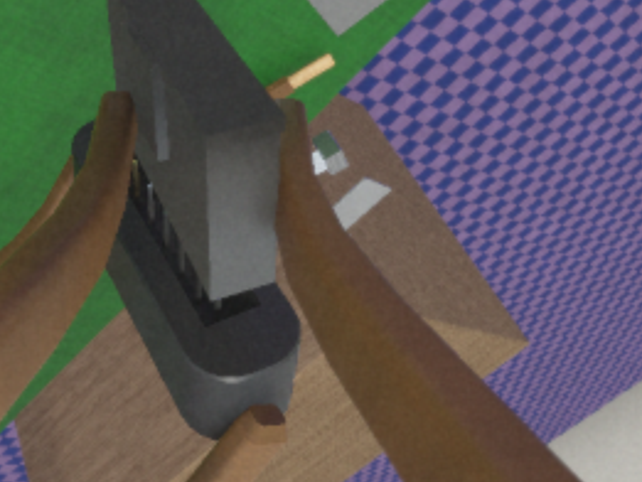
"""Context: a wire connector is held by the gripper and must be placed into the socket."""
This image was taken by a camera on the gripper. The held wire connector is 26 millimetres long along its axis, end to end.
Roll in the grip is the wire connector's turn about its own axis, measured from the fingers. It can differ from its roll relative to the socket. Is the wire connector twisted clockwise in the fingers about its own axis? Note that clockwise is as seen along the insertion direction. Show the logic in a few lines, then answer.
Across its leading end, its midline runs from (159, 201) to (217, 186)
Square in the fingers, that would run from (158, 193) to (219, 194)
So it's rolled about 22° counterclockwise
Final answer: no
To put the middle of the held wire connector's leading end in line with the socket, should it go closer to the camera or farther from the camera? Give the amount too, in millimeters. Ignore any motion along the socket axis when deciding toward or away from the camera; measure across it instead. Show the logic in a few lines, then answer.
Leading end at (188, 194), socket at (173, 217)
Gap along the axis ≈ 11.0 mm
Pushed straight in, it lands at (187, 244)
Its miss has a component of 26.8 px closer to the camera
Scale that way ≈ 5.11 px/mm
Offset = 26.8 / 5.11 = 5.2 mm
Final answer: 5.2 mm farther
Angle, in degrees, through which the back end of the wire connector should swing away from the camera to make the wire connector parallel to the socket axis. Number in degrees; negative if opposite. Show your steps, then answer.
Leading end at (188, 194)
20 mm back along its center line: (182, 75)
If it were straight, that would be at (190, 83)
The difference has a component of 9.1 px farther from the camera
At about 5.14 px/mm, that's 9.1 / 5.14 = 1.8 mm
Its back end leans asin(1.8 / 20) = 5° that way, so its leading end points closer to the camera
Final answer: -5
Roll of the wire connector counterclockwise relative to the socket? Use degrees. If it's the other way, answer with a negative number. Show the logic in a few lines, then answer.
Across its leading end, its midline runs from (159, 201) to (217, 186)
Matched to the socket, that would run from (160, 203) to (215, 184)
So it's rolled about 5° clockwise
Final answer: -5
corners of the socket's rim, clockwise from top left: (99, 144), (148, 129), (262, 304), (205, 327)
